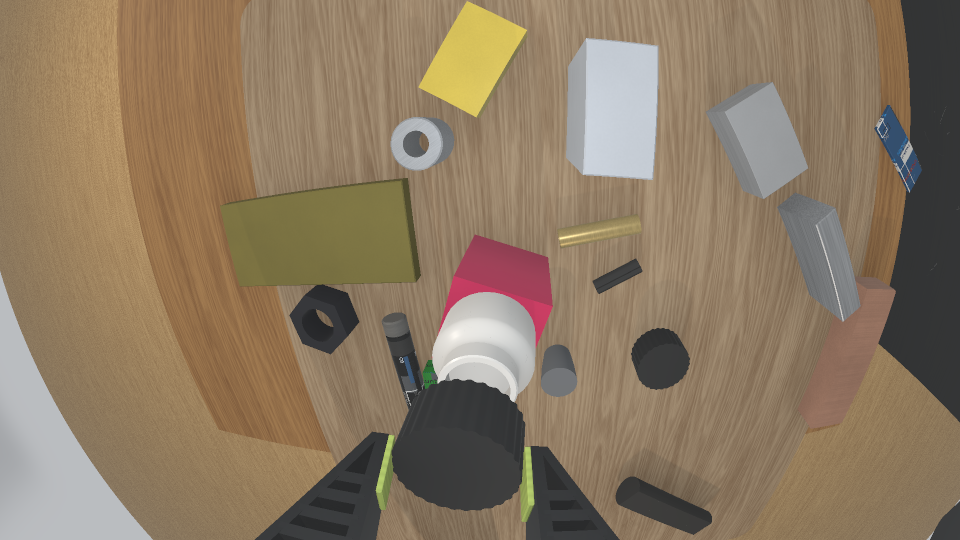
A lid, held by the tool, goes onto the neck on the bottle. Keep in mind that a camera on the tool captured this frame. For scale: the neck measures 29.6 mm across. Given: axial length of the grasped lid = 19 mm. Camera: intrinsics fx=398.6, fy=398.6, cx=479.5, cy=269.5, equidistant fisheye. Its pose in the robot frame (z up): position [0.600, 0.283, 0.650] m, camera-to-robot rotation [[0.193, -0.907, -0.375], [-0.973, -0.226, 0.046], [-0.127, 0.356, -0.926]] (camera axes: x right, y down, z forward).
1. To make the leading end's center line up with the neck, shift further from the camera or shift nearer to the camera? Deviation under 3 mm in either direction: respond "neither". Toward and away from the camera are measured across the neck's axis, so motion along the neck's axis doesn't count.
further
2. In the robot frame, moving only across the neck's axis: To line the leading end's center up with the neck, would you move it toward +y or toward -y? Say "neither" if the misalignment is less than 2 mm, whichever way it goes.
neither
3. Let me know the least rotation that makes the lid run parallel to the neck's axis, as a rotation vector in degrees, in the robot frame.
[0, 0, 0]
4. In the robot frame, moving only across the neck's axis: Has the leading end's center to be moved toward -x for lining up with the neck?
yes
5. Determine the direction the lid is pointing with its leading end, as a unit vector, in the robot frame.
[0.00, 0.00, -1.00]
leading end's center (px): (466, 425)
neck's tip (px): (477, 389)
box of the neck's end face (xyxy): [438, 357, 516, 418]
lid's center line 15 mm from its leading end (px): (457, 461)
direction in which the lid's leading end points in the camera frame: [0.13, -0.36, 0.93]
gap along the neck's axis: 26.6 mm
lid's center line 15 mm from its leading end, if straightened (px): (457, 461)
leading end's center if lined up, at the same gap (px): (465, 441)
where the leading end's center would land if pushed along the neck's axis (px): (478, 374)
